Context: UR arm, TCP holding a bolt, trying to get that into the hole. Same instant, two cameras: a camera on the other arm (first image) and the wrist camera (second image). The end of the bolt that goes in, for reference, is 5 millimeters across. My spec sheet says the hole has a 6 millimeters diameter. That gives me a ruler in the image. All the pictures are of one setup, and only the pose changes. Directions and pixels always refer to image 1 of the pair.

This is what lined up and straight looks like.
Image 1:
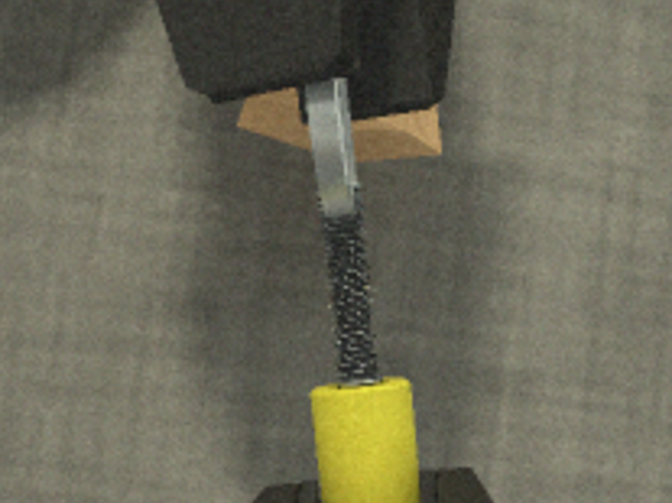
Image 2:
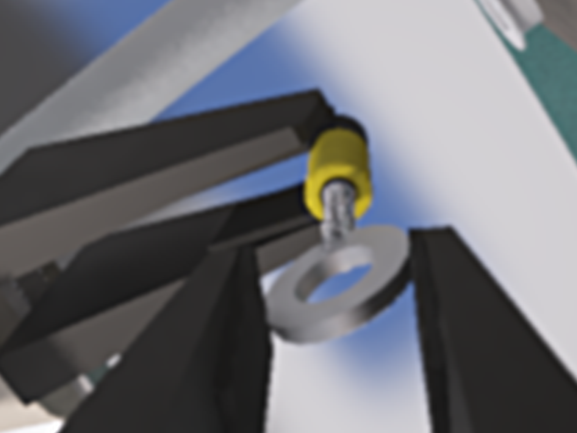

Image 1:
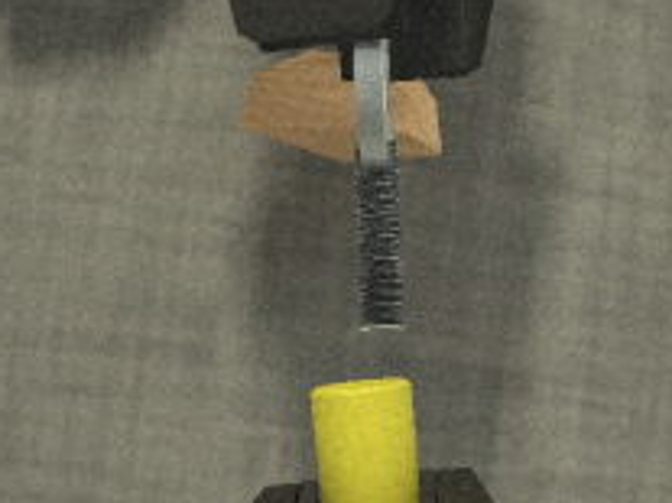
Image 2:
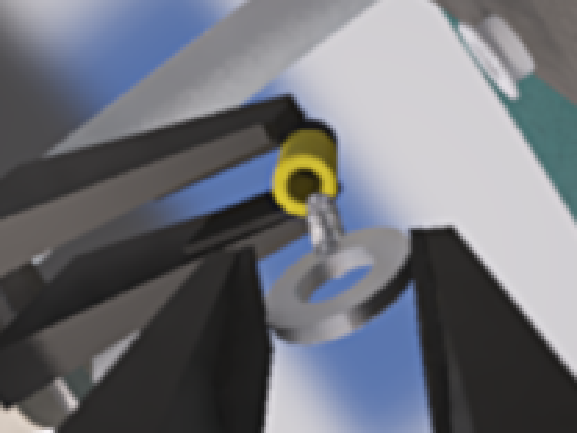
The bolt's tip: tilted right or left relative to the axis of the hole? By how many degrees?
left, 4 degrees

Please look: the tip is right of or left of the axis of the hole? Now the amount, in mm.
right, 2.9 mm

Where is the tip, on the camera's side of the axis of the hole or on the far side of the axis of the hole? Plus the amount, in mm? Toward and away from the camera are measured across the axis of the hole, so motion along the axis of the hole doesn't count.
far side, 1.7 mm

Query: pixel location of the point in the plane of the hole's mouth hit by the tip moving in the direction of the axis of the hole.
[387, 380]

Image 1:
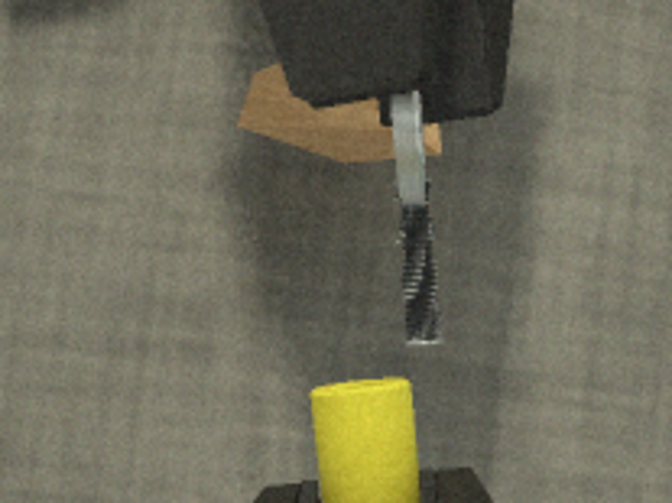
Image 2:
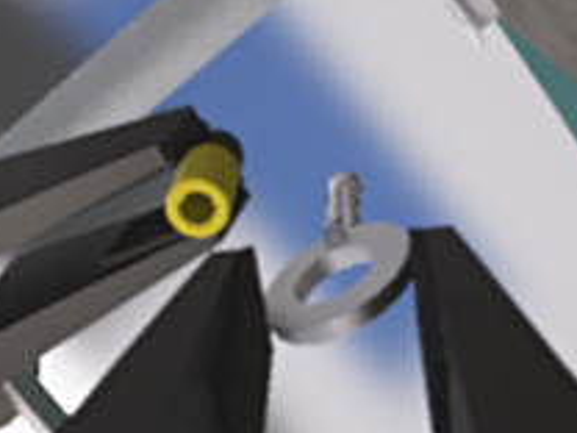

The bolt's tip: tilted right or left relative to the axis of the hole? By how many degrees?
left, 2 degrees

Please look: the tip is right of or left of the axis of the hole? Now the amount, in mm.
right, 7.8 mm

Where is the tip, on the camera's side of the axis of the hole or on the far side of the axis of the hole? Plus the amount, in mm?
far side, 23.3 mm

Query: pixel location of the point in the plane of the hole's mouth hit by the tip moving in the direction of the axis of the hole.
[425, 362]

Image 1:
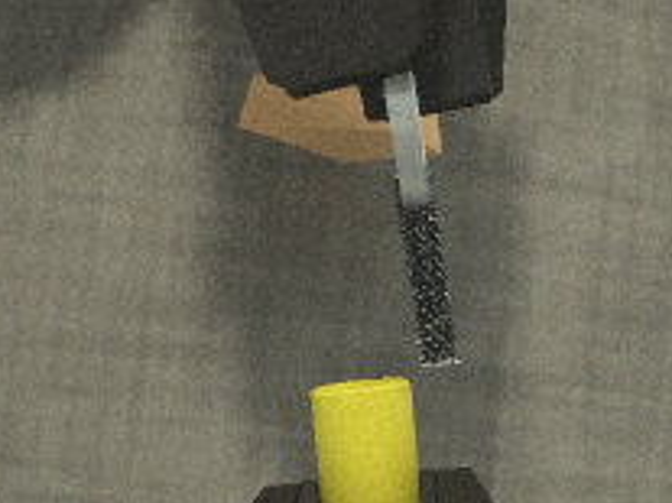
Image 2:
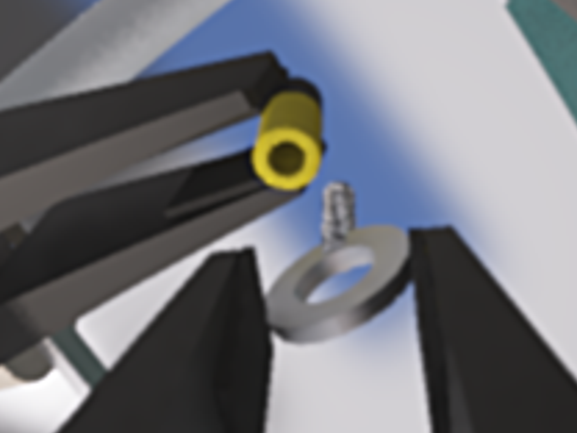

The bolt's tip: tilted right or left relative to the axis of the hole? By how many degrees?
right, 3 degrees

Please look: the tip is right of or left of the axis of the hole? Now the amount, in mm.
right, 8.8 mm

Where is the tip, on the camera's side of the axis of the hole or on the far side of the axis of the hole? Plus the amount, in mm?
far side, 4.3 mm

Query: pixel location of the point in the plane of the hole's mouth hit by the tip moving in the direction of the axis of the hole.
[442, 373]

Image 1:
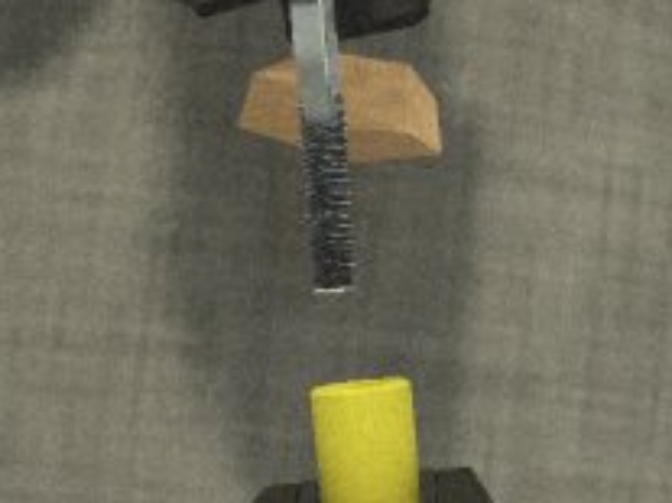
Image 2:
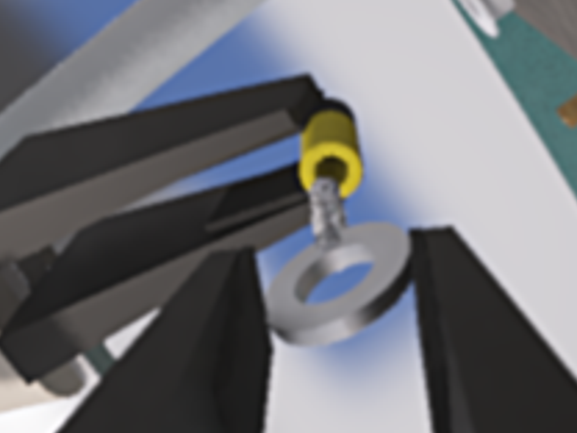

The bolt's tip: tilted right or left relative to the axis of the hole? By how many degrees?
left, 2 degrees

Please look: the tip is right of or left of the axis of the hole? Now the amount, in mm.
left, 1.5 mm

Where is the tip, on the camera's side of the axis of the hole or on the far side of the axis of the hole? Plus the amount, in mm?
camera's side, 0.7 mm

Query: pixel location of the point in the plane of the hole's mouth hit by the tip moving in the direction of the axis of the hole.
[345, 386]
